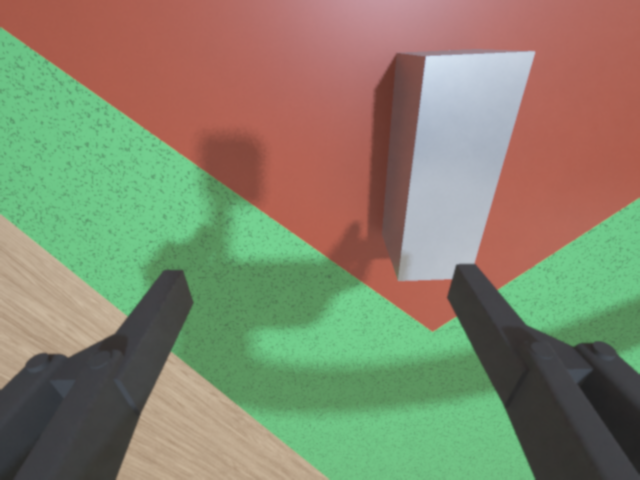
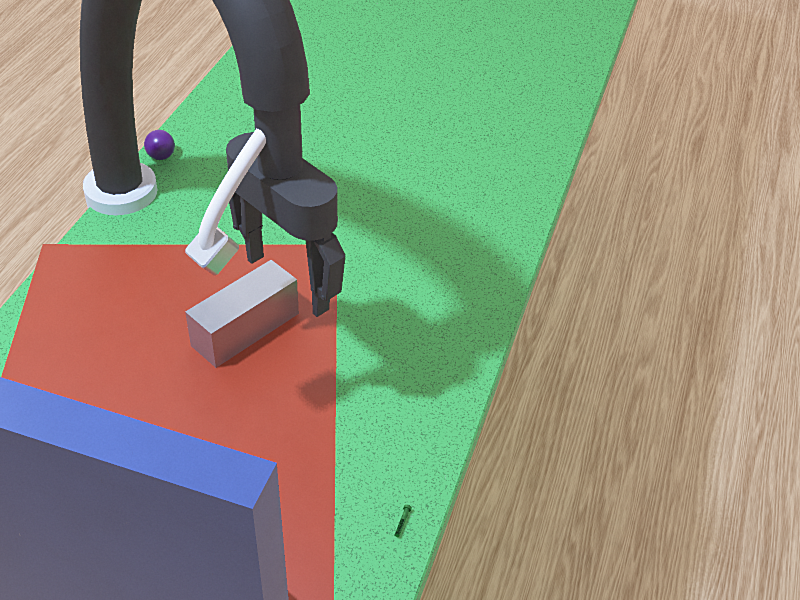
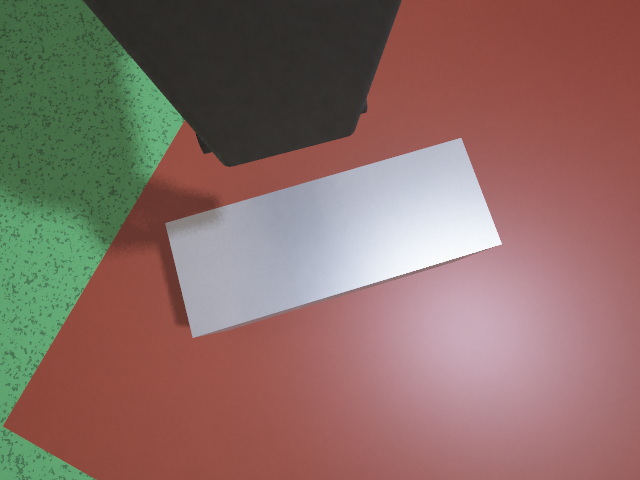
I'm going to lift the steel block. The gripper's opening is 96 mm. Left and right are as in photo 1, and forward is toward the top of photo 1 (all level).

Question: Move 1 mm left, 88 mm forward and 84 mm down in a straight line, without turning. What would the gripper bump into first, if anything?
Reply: The steel block
